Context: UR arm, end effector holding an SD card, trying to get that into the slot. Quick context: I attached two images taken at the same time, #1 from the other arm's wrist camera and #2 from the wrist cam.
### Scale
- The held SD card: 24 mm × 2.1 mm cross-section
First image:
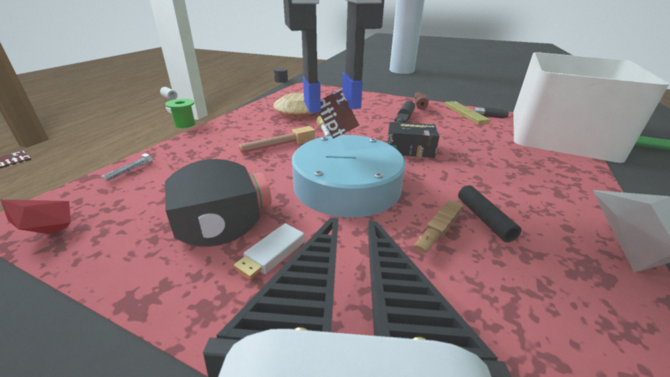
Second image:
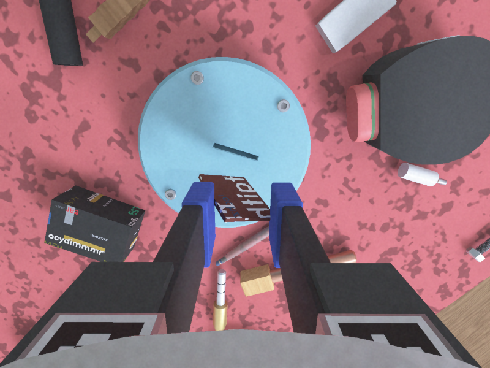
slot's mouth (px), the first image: [341, 157]
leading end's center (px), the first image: [346, 132]
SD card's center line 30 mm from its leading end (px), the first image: [328, 98]
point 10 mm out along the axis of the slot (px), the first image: [341, 145]
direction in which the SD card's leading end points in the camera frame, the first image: [0.47, 0.81, 0.35]
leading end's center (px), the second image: [222, 177]
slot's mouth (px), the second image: [235, 151]
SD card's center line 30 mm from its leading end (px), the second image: [249, 216]
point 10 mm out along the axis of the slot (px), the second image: [234, 156]
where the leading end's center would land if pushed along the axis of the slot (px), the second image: [225, 166]
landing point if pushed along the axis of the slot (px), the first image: [345, 152]

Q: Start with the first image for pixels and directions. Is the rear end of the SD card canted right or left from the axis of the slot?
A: left

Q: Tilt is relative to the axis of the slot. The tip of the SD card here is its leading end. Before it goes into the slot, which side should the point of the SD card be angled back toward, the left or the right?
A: It should be angled back toward the left.

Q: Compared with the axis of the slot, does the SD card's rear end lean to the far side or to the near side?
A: far side

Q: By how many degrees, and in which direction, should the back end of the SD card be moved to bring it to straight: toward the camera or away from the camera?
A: 7°, toward the camera

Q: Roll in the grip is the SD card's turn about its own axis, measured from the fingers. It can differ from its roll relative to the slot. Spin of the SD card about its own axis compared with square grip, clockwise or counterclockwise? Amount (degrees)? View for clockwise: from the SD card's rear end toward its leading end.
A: clockwise, 20 degrees

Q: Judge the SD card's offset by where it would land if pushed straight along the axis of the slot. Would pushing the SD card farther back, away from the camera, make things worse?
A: Yes

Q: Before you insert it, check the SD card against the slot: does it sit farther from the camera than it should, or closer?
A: Farther
